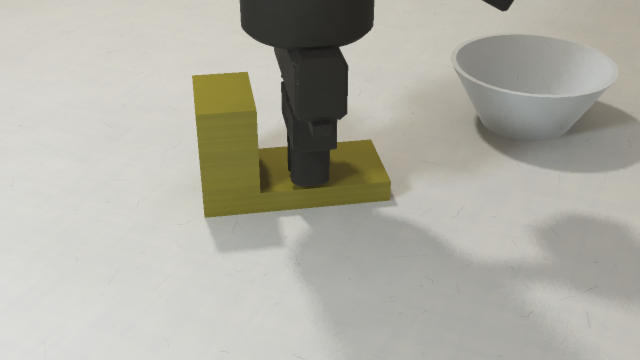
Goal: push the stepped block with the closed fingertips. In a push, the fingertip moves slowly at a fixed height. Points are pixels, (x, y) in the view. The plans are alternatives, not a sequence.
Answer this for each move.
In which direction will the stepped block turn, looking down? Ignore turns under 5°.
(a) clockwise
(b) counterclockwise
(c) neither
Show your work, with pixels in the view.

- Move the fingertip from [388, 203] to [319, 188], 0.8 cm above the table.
Center of mass: [257, 153]
Looking along the push, its line passes 0.2 cm right of the center of mass.
The fingertip meets that side 58° from head-on, so it slides along it, and the force ends up right of the center of mass.
That turns it counterclockwise.
Answer: b

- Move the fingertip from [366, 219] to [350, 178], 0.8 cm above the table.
Center of mass: [257, 153]
Looking along the push, its line passes 5.2 cm right of the center of mass.
Pushing on the right turns it counterclockwise.
Answer: b

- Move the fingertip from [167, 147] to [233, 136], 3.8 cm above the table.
Center of mass: [257, 153]
Looking along the push, its line passes 0.1 cm right of the center of mass.
That leaves almost no lever to turn it.
Answer: c

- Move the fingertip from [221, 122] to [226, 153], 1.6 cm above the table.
Center of mass: [257, 153]
Looking along the push, its line passes 1.7 cm right of the center of mass.
Pushing on the right turns it counterclockwise.
Answer: b

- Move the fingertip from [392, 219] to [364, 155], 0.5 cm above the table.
Center of mass: [257, 153]
Looking along the push, its line passes 6.7 cm right of the center of mass.
Pushing on the right turns it counterclockwise.
Answer: b
